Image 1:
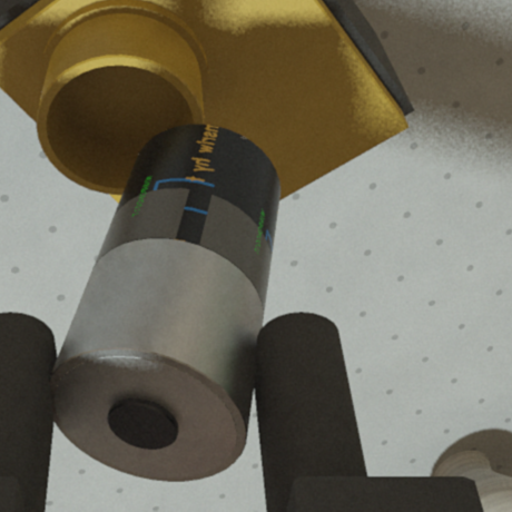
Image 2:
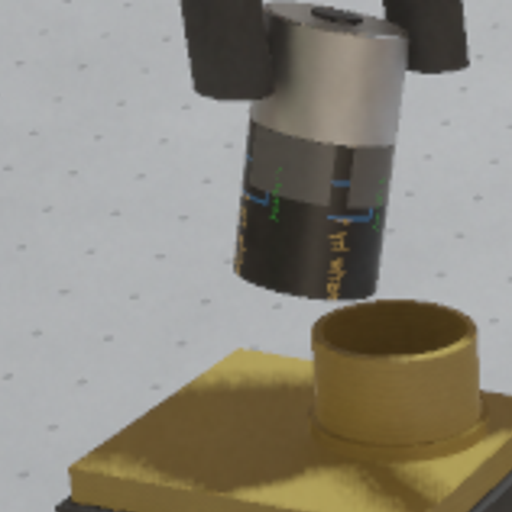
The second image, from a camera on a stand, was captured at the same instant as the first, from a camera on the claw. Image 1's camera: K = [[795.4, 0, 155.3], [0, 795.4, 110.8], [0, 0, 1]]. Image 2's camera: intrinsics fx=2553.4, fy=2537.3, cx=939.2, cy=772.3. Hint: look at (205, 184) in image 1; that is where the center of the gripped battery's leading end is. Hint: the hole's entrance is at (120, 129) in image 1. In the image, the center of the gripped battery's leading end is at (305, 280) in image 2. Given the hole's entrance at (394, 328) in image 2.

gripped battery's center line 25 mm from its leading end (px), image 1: (185, 263)
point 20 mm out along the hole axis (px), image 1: (116, 182)
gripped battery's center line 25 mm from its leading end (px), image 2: (317, 175)
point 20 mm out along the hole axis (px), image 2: (390, 249)
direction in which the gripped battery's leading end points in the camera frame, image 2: [-0.21, 0.90, 0.39]
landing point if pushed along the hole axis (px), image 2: (309, 335)
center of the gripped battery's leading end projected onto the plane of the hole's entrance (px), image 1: (203, 148)
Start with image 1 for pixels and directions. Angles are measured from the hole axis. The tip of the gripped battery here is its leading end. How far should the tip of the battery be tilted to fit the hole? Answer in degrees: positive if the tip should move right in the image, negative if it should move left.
-12°
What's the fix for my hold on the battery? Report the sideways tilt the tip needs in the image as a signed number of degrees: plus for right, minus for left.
-12°
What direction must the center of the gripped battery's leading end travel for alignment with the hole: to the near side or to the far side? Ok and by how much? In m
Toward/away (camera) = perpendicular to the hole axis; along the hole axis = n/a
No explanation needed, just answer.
0.0053 m to the near side
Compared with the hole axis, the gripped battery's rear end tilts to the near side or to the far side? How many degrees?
1° to the far side
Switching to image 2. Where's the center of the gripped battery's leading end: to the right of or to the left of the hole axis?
left
